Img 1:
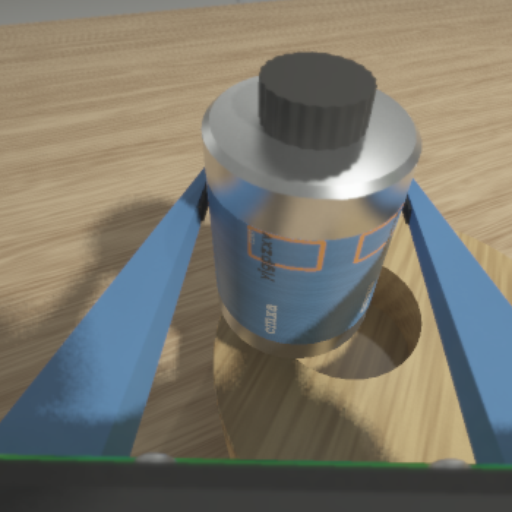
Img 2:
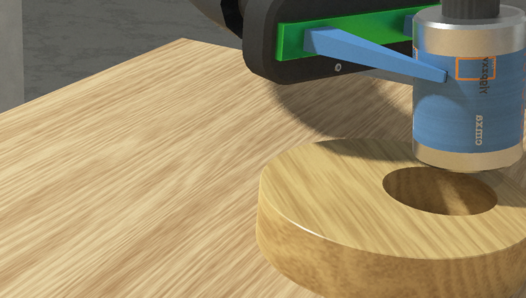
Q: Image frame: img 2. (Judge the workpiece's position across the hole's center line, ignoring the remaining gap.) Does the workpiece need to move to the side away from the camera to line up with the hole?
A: No

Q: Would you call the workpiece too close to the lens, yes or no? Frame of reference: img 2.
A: No

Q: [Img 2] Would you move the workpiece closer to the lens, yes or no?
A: Yes

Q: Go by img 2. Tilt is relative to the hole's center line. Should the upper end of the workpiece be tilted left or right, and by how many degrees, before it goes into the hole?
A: Right, 8 degrees

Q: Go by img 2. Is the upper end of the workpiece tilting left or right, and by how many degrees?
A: Left, 8 degrees

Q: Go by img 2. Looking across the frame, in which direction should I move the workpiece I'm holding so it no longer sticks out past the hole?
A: To the left.
